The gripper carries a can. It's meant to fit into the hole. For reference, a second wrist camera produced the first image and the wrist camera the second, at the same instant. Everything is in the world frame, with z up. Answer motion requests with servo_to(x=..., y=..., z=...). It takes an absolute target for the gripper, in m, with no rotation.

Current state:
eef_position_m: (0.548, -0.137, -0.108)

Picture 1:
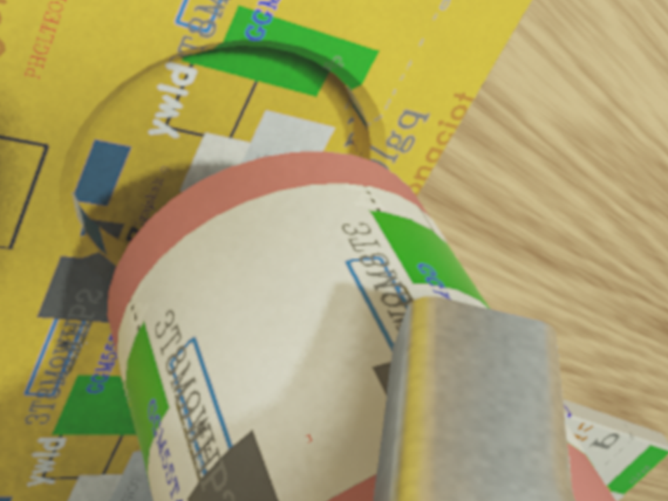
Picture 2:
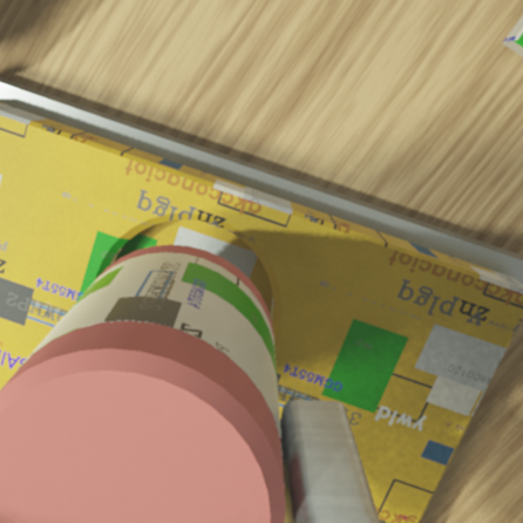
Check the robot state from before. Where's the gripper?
(0.548, -0.137, -0.108)
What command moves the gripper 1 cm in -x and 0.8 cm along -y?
servo_to(x=0.538, y=-0.145, z=-0.108)
